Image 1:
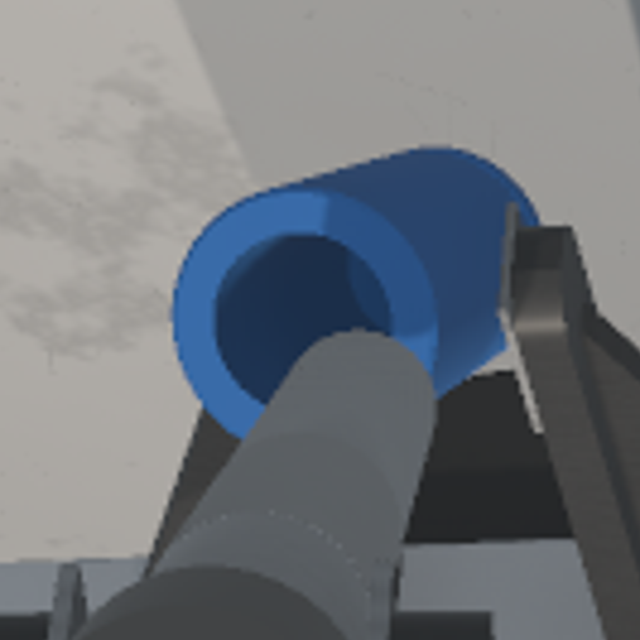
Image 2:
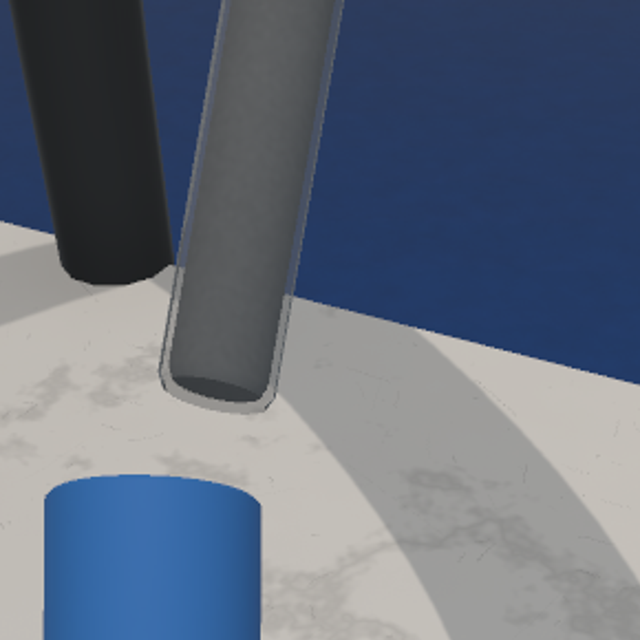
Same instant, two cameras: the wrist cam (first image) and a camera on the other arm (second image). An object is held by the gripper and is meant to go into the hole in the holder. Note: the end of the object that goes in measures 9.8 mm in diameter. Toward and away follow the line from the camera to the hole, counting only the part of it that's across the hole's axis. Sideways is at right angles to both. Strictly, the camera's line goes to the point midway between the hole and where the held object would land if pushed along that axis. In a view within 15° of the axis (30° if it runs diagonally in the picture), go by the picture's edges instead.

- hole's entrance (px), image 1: (302, 325)
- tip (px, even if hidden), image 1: (361, 404)
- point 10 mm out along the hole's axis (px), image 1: (263, 344)
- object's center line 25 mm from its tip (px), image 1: (330, 469)
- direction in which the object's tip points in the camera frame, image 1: [-0.04, -0.26, 0.96]
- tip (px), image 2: (215, 396)
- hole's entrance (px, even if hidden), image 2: (154, 500)
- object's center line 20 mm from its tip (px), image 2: (256, 156)
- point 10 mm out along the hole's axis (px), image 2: (155, 383)
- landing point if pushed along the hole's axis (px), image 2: (214, 488)
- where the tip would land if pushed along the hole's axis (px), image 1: (387, 387)
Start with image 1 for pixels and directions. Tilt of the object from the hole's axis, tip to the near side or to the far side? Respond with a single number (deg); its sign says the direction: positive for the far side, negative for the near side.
8.3
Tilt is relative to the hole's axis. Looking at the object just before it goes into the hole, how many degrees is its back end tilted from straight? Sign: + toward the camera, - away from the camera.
+8.3°
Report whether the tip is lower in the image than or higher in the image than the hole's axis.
lower
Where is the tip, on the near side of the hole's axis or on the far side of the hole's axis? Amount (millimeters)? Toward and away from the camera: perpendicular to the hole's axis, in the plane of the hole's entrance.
3.0 mm to the near side
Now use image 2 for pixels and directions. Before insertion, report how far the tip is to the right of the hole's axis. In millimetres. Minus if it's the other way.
5.0
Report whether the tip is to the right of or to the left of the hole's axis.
right
